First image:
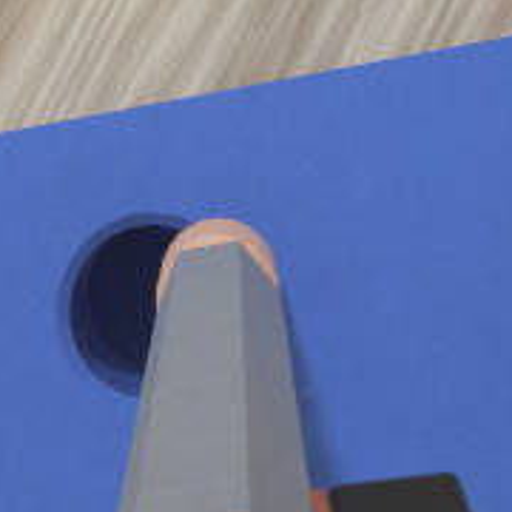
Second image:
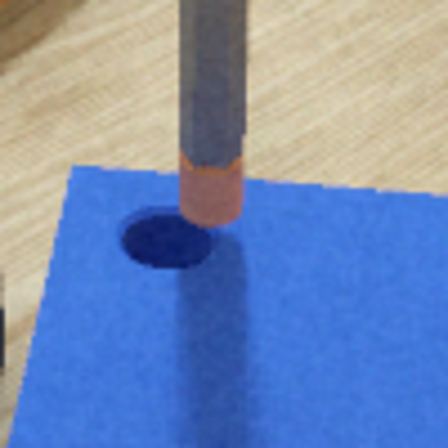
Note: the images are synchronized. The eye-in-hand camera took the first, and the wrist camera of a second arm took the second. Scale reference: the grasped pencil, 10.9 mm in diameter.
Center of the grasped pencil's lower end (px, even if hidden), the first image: (218, 277)
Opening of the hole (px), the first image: (150, 311)
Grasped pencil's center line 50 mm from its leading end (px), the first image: (215, 388)
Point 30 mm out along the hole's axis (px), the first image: (140, 338)
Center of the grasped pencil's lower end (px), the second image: (210, 210)
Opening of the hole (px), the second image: (167, 236)
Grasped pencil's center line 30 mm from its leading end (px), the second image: (213, 69)
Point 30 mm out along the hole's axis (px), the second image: (173, 89)
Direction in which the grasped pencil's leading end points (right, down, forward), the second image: [0.04, 0.79, 0.62]
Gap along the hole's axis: 4.8 mm
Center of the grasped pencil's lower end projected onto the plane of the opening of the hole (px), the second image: (209, 232)
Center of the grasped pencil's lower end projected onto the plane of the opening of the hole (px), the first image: (218, 274)

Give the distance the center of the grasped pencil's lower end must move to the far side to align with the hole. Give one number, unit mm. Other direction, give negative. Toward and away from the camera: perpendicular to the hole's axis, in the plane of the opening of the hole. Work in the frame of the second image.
-1.7

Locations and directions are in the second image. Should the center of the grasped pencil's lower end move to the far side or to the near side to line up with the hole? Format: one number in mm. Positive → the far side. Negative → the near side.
-1.7

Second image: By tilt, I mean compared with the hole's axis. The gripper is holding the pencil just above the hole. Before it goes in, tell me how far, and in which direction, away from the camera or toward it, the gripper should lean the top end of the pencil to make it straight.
5 degrees, away from the camera

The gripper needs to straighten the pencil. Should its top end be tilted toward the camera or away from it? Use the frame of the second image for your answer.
away

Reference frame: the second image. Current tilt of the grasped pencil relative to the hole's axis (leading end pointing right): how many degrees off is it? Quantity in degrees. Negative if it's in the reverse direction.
2

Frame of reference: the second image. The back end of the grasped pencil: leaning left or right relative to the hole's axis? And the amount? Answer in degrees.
Left, 2°
